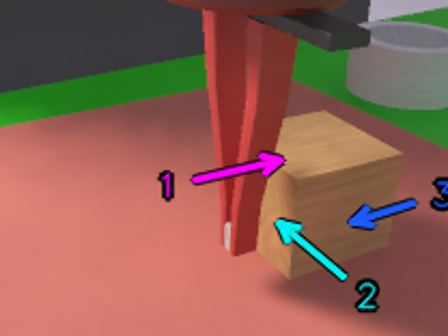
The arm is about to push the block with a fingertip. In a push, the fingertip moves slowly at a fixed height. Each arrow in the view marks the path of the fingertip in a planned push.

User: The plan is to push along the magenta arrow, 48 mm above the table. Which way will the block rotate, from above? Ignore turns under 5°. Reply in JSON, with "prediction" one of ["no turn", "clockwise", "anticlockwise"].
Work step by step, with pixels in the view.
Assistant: The push goes from (195, 180) to (280, 160).
In the view, it goes mostly right.
The center of mass is at (308, 188). Projected to the push's height, it's at (311, 152).
The push's line passes through the center of mass.
Pushing right, through the center of mass, slides it with almost no turn.
Answer: {"prediction": "no turn"}
